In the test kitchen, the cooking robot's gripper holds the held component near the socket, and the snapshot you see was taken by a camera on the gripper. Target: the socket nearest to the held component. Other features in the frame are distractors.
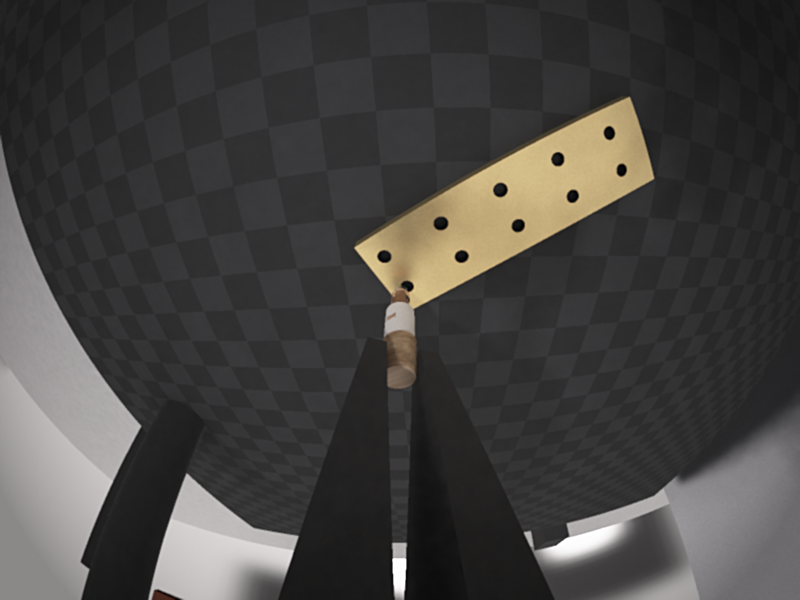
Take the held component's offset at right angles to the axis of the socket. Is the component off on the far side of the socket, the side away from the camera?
Yes
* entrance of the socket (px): [407, 286]
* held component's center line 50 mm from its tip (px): [398, 364]
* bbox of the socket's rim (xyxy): [400, 280, 414, 292]
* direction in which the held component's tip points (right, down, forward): [0.02, -0.56, 0.83]
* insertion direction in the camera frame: [0.02, -0.56, 0.83]
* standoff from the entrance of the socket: 0.2 mm
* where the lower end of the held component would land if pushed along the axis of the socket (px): [400, 289]
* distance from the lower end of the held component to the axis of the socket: 3.5 mm
